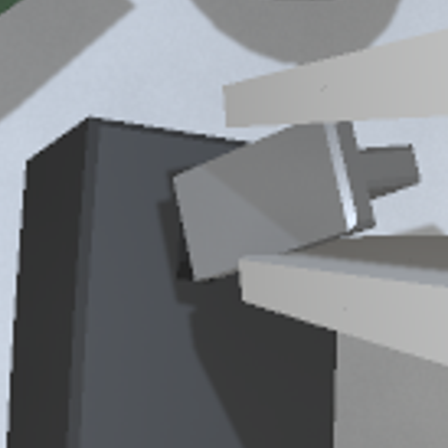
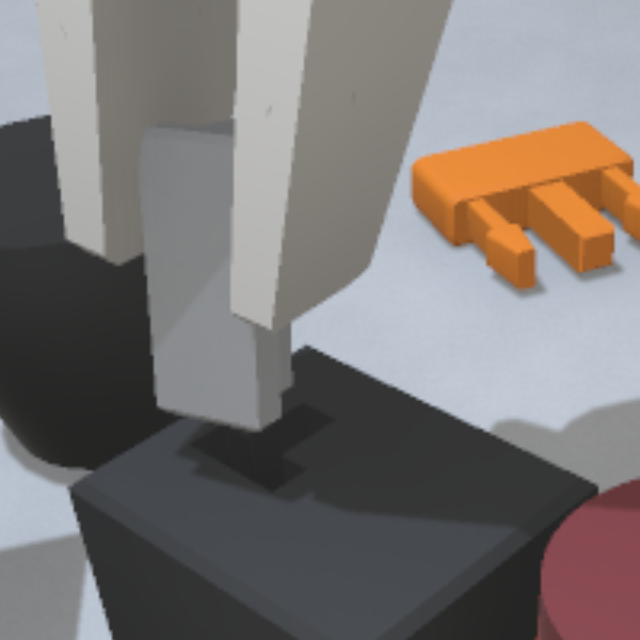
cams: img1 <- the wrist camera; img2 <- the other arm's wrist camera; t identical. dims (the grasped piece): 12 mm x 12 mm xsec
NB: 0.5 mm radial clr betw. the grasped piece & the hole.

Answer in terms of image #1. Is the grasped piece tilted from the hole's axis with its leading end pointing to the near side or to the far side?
near side
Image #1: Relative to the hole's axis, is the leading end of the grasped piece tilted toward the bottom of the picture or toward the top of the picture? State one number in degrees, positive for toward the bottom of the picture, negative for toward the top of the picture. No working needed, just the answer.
+0.9
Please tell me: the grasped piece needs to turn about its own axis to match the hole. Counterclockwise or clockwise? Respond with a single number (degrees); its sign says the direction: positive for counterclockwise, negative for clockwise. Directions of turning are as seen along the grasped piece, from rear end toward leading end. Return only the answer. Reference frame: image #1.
-14.9
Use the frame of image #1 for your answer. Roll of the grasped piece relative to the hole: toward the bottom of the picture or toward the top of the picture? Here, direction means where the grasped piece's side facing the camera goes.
down
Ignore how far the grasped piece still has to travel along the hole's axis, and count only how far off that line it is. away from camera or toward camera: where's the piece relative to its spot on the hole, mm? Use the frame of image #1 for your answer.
toward camera, 4 mm
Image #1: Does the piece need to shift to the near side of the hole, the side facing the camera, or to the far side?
far
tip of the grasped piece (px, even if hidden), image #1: (220, 225)
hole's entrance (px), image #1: (229, 231)
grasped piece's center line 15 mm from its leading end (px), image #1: (305, 193)
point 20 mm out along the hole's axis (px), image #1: (304, 206)
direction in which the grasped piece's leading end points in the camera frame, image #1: [-0.69, 0.25, 0.68]
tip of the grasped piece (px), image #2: (242, 405)
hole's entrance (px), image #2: (275, 438)
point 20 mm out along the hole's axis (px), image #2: (249, 266)
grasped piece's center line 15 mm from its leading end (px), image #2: (235, 255)
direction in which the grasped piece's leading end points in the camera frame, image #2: [-0.02, 0.87, 0.49]
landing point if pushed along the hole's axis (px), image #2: (251, 458)
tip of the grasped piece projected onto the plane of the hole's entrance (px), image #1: (199, 232)
